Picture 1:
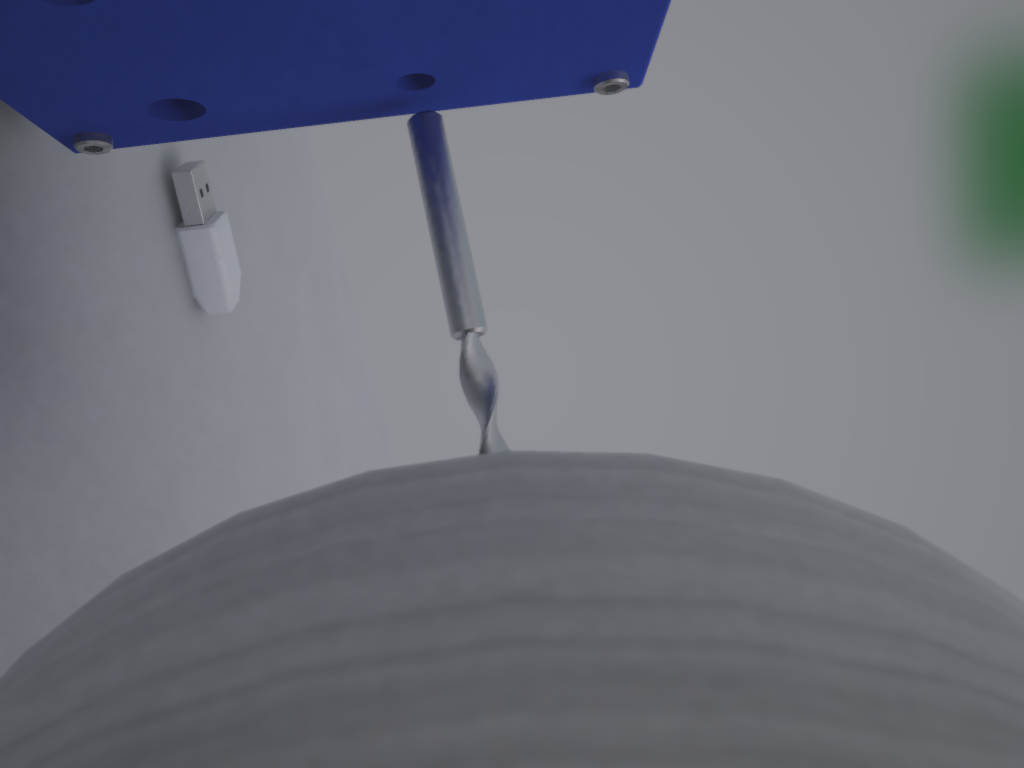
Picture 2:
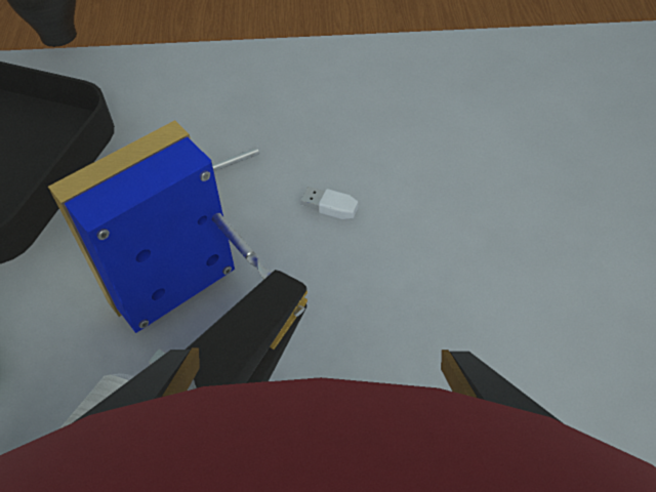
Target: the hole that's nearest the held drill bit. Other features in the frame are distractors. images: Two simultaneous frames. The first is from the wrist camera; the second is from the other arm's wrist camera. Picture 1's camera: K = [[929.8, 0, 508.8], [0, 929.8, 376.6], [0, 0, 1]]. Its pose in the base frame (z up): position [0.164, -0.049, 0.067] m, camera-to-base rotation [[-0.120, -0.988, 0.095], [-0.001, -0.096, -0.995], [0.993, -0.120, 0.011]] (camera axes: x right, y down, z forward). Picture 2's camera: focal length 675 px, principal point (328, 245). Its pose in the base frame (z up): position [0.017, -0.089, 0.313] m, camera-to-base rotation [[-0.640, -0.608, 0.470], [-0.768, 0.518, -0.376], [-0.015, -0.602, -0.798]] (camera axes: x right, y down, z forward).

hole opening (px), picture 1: (415, 82)
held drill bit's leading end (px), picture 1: (424, 117)
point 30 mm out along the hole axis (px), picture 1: (440, 296)
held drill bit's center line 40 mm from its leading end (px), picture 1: (480, 387)
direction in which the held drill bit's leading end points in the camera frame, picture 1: [-0.21, -0.97, 0.16]
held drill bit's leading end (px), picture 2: (216, 216)
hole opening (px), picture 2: (202, 220)
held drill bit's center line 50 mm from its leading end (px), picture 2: (271, 279)
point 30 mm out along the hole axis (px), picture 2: (238, 258)
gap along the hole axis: 2.7 mm
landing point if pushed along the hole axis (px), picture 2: (212, 213)
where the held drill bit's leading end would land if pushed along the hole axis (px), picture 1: (422, 99)
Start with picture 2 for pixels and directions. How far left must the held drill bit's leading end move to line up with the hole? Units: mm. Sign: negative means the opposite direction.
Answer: +6.0
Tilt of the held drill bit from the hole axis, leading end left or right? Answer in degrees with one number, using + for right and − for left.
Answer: +2
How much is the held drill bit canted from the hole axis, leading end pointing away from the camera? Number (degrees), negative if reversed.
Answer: +6
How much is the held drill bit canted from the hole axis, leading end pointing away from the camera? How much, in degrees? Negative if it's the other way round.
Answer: +6
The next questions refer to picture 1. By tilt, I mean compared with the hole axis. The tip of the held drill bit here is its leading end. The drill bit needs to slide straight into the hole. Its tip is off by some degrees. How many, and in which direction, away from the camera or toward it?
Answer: 4 degrees, away from the camera.
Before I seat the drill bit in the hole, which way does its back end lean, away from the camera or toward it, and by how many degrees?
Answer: Toward the camera, by 4 degrees.
